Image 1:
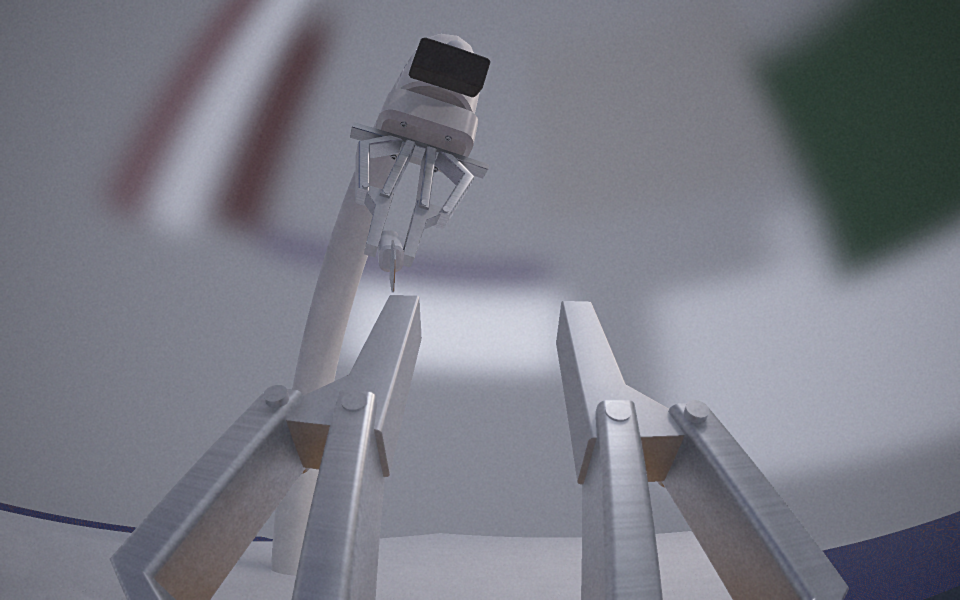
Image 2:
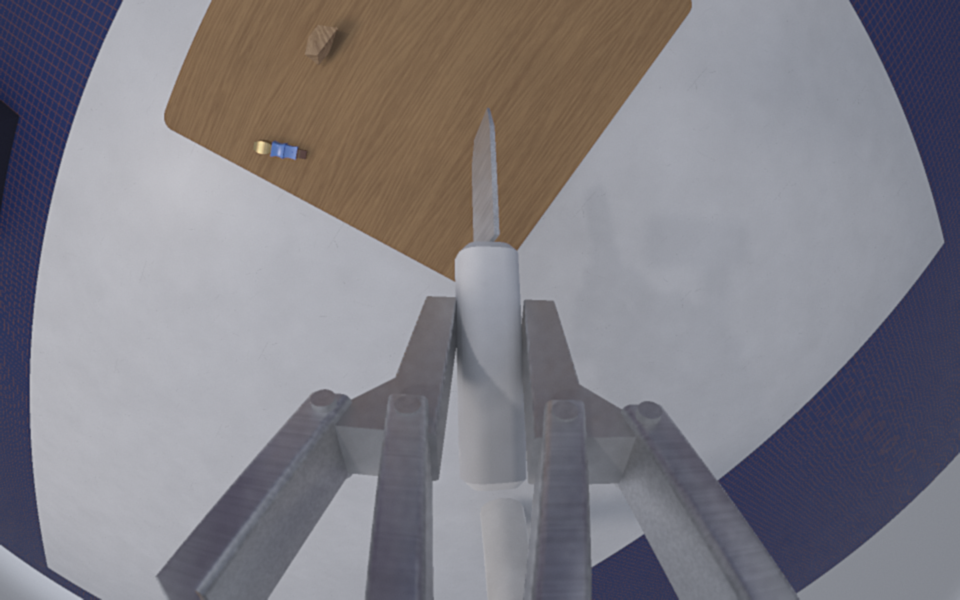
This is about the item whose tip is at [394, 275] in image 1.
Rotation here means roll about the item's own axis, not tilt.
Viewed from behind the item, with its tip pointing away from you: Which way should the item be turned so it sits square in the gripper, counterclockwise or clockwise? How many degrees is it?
counterclockwise, 13°
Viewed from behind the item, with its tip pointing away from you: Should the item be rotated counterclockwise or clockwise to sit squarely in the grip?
counterclockwise
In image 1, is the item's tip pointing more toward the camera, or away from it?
toward
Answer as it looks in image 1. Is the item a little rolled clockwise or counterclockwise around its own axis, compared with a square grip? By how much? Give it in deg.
counterclockwise, 13°
